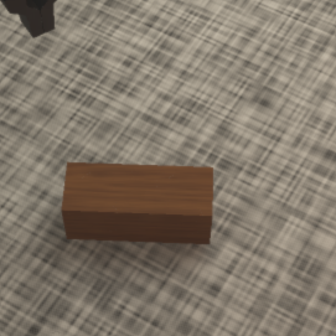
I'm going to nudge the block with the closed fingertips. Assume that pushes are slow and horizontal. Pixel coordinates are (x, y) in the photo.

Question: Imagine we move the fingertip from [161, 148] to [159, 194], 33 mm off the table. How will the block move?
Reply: It slides, and turns clockwise by about 25° (seen from above).
